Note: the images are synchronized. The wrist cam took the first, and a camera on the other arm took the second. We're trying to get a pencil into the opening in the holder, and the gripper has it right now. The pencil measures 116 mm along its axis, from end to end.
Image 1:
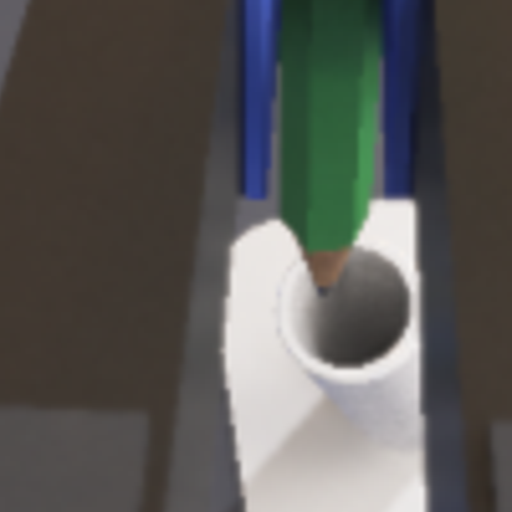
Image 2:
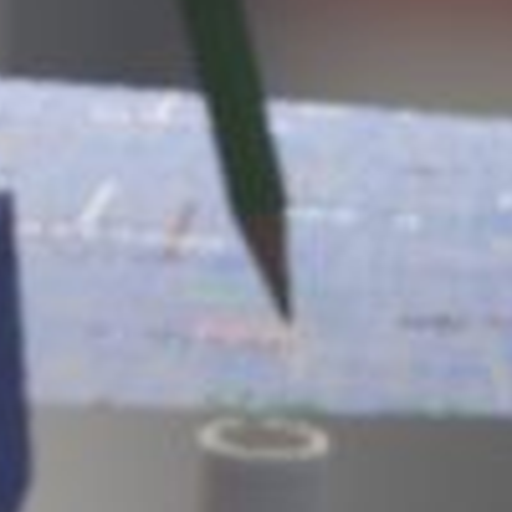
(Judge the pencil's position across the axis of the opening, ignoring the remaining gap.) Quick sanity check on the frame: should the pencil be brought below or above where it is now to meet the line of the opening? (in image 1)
Above

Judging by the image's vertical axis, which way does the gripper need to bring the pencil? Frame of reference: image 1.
Up

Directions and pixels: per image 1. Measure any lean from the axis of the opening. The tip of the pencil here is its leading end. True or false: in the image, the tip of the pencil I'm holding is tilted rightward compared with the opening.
False

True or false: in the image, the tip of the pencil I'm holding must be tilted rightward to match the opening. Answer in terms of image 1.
True

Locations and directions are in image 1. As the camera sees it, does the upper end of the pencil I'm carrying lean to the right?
Yes

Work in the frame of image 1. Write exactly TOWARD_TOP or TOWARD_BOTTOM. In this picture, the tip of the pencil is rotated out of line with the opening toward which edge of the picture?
TOWARD_BOTTOM

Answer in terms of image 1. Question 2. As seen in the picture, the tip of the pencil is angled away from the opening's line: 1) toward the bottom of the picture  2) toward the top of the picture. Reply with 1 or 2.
1
